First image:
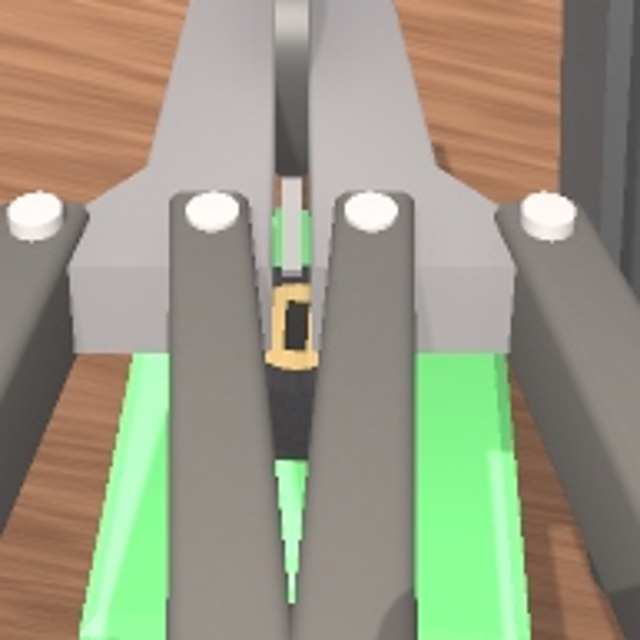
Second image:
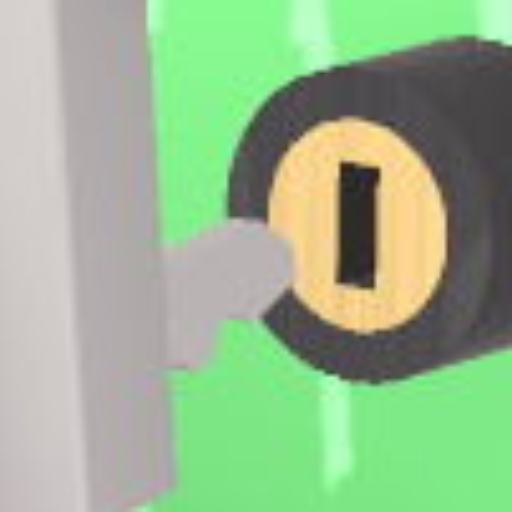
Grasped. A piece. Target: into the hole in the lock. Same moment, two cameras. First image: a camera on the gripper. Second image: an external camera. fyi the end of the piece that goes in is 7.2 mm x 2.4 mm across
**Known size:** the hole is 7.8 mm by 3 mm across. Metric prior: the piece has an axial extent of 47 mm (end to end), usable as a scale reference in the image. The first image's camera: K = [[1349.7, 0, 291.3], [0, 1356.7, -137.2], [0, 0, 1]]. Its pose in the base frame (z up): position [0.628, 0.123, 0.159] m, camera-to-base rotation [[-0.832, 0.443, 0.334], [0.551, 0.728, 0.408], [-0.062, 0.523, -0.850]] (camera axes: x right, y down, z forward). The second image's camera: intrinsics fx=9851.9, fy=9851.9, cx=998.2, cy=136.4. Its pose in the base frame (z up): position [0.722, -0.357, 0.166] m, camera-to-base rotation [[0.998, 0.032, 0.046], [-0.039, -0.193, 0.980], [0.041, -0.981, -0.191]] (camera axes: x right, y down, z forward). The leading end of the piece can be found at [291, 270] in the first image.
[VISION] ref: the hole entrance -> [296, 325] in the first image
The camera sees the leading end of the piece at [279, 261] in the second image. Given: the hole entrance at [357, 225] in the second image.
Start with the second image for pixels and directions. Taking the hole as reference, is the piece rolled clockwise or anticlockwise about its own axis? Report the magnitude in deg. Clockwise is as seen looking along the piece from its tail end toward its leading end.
4 degrees anticlockwise
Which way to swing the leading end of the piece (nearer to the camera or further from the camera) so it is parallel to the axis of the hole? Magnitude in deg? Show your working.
If it were straight, the piece would be seen about 36° from end-on
It's seen about 40° from end-on
Its tail end leans 40 - 36 = 4° further from the camera, so its leading end points nearer to the camera
Final answer: 4 degrees further
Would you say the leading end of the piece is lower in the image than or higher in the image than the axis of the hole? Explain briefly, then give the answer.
Leading end at [279, 261], hole at [357, 225]
Gap along the axis ≈ 9.1 mm
Pushed straight in, it lands at [364, 238]
Its miss has a component of 14.5 px toward the bottom of the picture
Scale that way ≈ 16.33 px/mm
Offset = 14.5 / 16.33 = 0.9 mm
Final answer: Lower
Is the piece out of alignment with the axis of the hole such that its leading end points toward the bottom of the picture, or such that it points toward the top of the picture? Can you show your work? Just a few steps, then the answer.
Leading end at [279, 261]
10 mm back along its center line: [183, 310]
If it were straight, that would be at [183, 287]
The difference has a component of 21.7 px toward the bottom of the picture
At about 16.78 px/mm, that's 21.7 / 16.78 = 1.3 mm
Its tail end leans asin(1.3 / 10) = 7° that way, so its leading end points toward the top of the picture
Final answer: Up
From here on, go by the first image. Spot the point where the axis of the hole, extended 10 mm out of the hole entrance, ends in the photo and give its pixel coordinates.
[295, 270]
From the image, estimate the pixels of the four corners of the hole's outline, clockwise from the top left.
[286, 300], [309, 301], [306, 351], [282, 350]
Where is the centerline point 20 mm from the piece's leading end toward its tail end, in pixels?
[291, 133]
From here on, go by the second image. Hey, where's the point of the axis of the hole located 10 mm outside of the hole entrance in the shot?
[264, 250]
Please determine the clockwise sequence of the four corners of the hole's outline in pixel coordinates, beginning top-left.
[339, 160], [379, 166], [376, 290], [335, 284]
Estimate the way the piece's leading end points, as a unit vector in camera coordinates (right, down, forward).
[0.51, -0.28, 0.81]
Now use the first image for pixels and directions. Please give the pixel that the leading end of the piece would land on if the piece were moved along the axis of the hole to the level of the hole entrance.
[292, 320]
